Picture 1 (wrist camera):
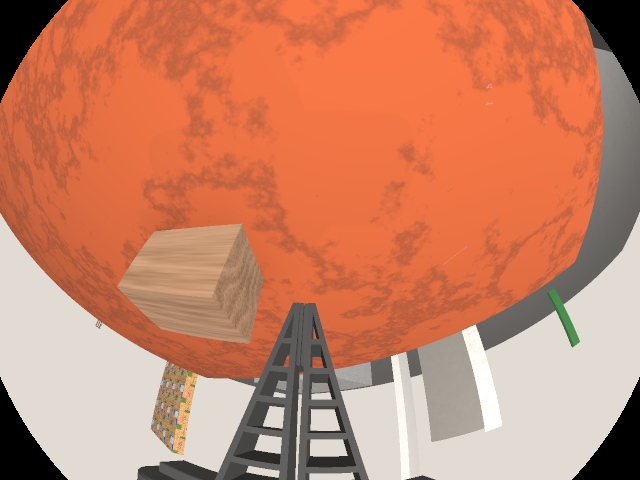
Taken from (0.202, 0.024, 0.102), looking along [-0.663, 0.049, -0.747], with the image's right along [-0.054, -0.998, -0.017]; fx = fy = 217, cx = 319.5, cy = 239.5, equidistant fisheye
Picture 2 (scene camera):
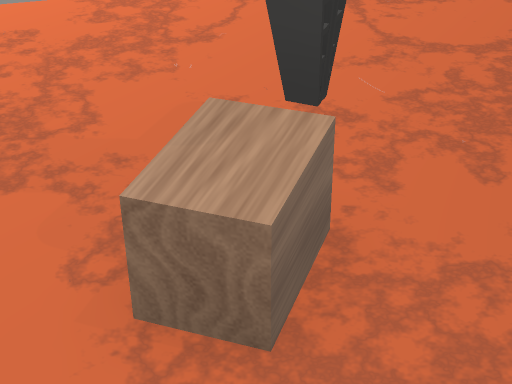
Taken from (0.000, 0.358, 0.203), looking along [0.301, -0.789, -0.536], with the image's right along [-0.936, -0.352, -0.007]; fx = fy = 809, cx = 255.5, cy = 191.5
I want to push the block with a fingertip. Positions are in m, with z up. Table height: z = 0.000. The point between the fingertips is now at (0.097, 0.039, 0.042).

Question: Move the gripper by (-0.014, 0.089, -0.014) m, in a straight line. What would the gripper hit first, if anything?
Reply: The block
